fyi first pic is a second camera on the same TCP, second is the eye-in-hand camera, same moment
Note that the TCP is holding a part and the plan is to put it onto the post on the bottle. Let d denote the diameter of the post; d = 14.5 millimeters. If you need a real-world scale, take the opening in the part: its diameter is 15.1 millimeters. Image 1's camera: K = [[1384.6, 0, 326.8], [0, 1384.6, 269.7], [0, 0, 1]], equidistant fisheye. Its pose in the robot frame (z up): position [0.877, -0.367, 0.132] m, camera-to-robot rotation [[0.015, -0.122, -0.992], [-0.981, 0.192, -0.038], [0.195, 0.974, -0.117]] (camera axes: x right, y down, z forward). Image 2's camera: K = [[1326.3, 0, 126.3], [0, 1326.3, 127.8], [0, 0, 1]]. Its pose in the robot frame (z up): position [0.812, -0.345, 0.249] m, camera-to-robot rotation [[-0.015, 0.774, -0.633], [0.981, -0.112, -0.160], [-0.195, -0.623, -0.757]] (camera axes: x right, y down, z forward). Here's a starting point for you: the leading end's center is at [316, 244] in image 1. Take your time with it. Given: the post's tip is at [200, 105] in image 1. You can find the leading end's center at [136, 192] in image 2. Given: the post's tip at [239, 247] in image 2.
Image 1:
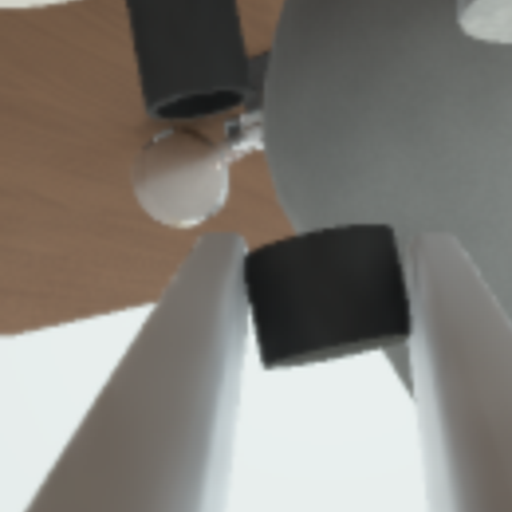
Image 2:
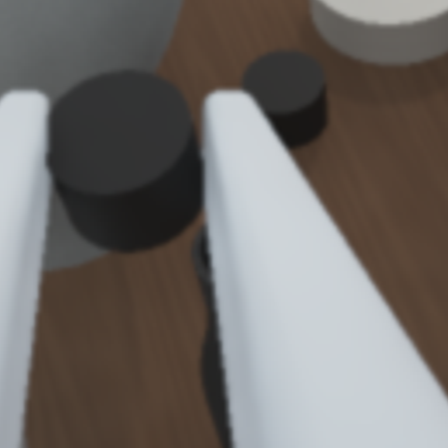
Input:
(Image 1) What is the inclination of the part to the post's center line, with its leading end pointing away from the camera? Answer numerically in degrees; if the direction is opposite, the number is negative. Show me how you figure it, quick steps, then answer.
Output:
If it were straight, the part would be seen about 82° from end-on
It's seen about 81° from end-on
Its rear end leans 82 - 81 = 1° towards the camera, so its leading end points away from the camera
So: 1
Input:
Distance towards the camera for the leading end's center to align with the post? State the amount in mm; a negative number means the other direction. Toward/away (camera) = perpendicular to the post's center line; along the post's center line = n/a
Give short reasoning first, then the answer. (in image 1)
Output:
Image 1: leading end at [316, 244], post at [200, 105]
Image 2: leading end at [136, 192], post at [239, 247]
Let g be the gap along the axis, d the offset away from image 1's camera, and s the offset to the right in image 1
s ≈ 11.2 mm
In image 1 it looks 19.7 mm out along the axis: 0.97 g + 0.25 d - 0.01 s = 19.7
In image 2 it looks 10.3 mm out along the axis: 0.57 g + 0.81 d + 0.12 s = 10.3
Solving: g = 21.5 mm, d = -4.1 mm
So: -4.1
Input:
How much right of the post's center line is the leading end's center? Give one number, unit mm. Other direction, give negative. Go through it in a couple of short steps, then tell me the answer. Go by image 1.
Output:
Leading end at [316, 244], post at [200, 105]
Gap along the axis ≈ 21.5 mm
Pushed straight on, it lands at [283, 80]
Its miss has a component of 86.6 px right
Scale that way ≈ 7.74 px/mm
Offset = 86.6 / 7.74 = 11.2 mm
So: 11.2
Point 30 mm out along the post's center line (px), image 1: [243, 330]
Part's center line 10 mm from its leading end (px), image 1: [332, 321]
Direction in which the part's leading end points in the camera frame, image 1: [-0.21, -0.97, 0.14]
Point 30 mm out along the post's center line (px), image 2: [209, 119]
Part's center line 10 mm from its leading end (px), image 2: [121, 148]
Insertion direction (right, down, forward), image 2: [0.20, 0.62, 0.76]
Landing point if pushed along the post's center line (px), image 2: [164, 278]
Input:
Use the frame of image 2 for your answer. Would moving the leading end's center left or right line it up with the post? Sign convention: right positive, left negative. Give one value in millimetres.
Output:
11.8
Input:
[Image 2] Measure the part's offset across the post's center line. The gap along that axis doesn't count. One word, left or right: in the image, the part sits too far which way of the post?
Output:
left
